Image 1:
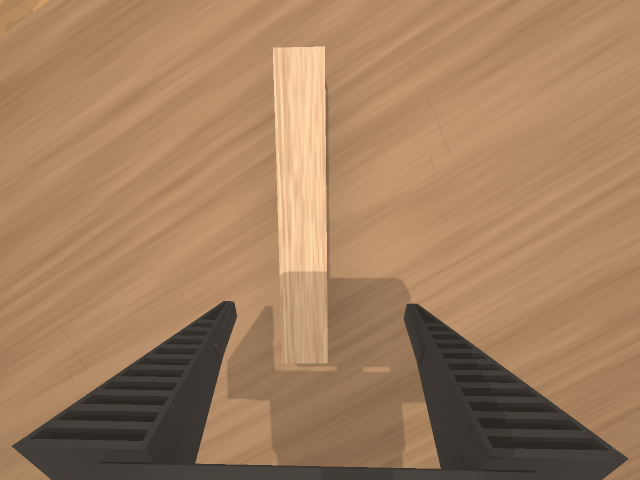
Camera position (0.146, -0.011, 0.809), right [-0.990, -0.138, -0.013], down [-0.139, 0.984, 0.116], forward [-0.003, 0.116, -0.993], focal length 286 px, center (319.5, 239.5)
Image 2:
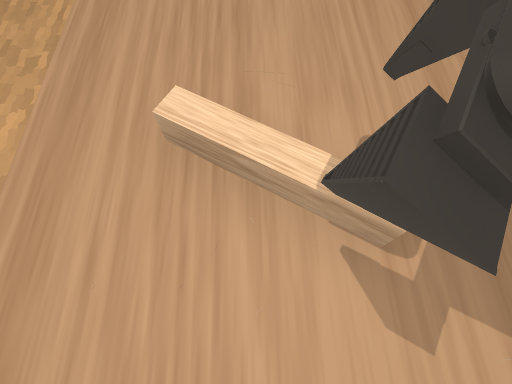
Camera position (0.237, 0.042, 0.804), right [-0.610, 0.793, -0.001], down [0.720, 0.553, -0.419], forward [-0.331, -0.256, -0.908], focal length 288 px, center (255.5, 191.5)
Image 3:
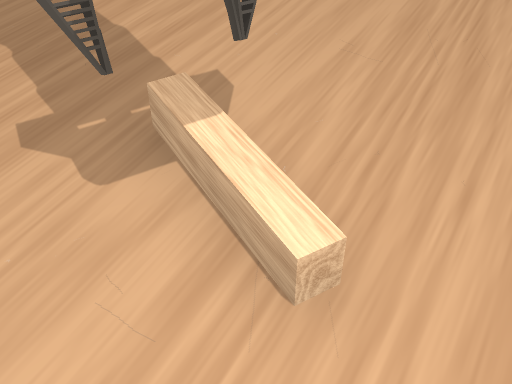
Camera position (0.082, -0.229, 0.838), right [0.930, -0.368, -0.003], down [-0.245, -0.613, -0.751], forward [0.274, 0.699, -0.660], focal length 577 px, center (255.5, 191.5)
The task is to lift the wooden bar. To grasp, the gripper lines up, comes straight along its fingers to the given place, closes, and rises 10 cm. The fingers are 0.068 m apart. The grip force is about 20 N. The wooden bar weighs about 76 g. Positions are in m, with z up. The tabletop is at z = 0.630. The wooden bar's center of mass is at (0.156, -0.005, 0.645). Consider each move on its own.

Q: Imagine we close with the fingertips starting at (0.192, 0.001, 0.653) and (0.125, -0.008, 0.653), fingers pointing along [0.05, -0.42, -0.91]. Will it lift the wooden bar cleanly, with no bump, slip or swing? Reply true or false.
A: true

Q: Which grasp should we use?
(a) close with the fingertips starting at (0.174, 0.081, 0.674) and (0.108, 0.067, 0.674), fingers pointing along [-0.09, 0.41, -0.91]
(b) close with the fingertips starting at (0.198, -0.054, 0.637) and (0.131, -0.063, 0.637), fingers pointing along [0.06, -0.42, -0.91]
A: (b)

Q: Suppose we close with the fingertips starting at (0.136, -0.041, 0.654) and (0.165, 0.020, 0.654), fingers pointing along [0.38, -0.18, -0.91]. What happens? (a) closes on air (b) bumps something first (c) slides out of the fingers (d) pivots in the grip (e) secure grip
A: b

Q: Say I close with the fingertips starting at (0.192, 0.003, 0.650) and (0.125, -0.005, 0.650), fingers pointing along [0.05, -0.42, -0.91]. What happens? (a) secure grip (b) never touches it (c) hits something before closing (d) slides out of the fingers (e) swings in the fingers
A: a

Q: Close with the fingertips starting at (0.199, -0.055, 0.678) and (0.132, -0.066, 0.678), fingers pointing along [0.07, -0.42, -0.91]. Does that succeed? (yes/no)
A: no

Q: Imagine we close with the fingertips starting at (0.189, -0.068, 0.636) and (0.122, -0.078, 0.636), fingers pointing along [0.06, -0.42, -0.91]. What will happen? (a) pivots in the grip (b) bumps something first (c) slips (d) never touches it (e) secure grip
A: e

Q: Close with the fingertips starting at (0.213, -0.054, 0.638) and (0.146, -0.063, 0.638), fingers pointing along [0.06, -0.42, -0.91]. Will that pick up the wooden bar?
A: Yes.

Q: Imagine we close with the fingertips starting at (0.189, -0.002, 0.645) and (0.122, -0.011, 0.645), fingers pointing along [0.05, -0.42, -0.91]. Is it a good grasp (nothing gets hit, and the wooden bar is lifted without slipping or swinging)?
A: Yes
